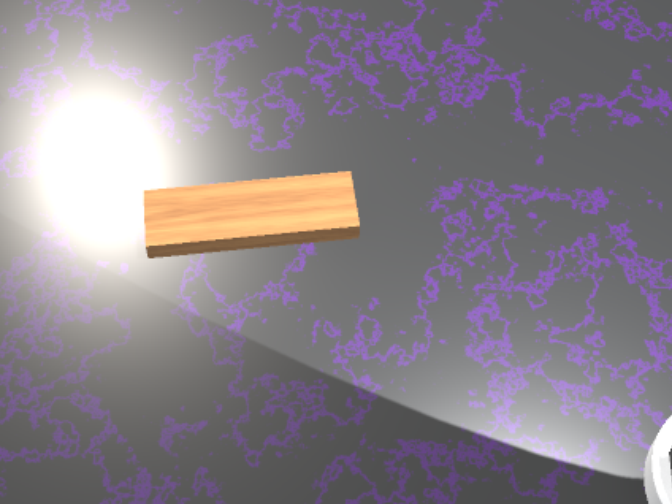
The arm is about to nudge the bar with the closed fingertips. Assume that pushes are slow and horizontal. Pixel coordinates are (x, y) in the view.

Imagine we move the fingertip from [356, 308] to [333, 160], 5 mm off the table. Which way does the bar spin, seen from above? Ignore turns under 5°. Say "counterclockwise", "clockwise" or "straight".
counterclockwise
